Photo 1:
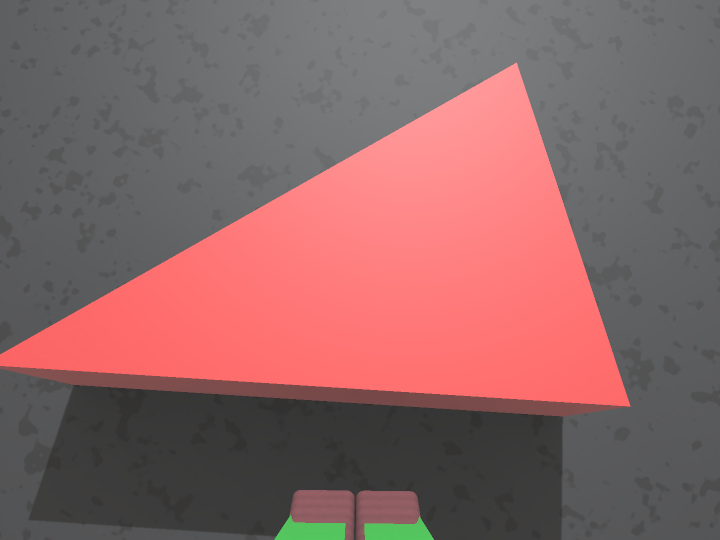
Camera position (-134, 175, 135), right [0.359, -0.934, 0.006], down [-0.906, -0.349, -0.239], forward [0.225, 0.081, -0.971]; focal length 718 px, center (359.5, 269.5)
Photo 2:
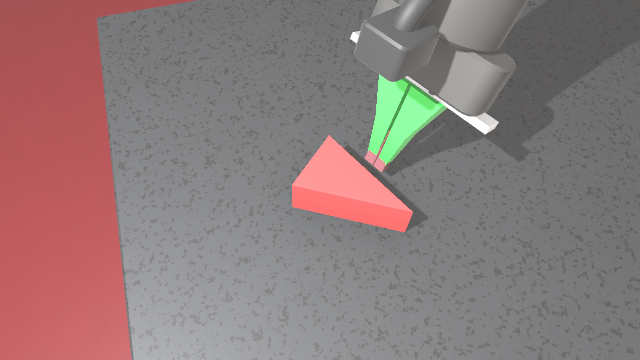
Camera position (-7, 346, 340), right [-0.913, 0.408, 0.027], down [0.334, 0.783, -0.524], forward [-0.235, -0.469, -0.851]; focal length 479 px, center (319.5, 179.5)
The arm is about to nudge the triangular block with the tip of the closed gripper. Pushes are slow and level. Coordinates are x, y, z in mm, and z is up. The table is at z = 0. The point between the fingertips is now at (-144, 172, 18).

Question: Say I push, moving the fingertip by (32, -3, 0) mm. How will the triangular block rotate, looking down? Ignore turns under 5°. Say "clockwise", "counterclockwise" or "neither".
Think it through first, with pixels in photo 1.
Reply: The push goes from (355, 514) to (440, 328).
In photo 1, it goes mostly up.
The center of mass is at (377, 293).
The push's line passes right of the center of mass.
Pushing up, right of the center of mass, turns it counterclockwise.
Answer: counterclockwise
